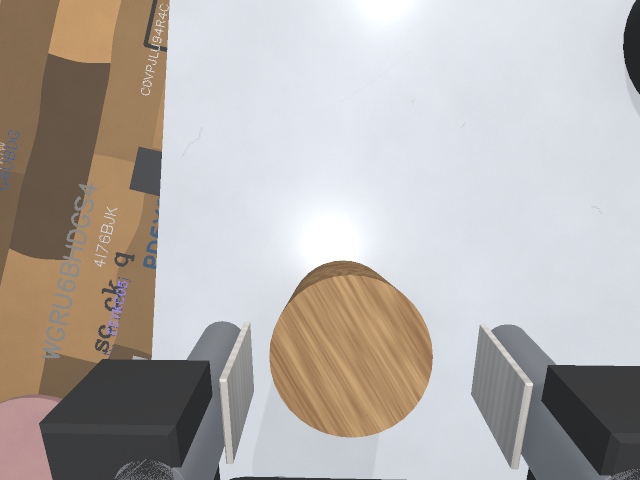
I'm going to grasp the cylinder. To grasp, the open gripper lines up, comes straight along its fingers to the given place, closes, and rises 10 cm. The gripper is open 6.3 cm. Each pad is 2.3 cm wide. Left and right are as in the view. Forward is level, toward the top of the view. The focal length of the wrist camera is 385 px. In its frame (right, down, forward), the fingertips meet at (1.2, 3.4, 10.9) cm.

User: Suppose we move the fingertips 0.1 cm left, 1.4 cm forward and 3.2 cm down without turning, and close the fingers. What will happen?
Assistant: It's held firmly, and lifts cleanly.

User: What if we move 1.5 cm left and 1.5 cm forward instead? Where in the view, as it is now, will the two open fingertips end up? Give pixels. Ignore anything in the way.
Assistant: (200, 302) and (422, 304)

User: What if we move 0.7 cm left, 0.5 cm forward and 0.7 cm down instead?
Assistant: (233, 331) and (441, 334)

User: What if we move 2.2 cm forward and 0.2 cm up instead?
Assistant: (250, 279) and (478, 281)
